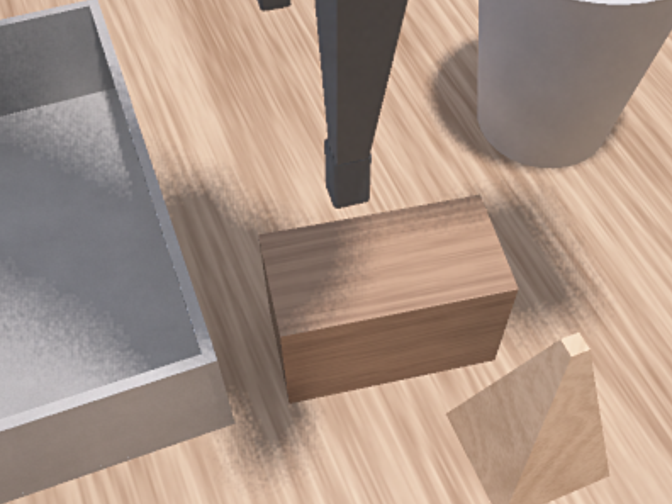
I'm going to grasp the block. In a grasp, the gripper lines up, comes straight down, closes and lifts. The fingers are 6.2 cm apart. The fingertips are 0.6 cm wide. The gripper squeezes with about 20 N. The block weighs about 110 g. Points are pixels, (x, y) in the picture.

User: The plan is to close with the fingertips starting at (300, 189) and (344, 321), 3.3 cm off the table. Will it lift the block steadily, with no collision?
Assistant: No
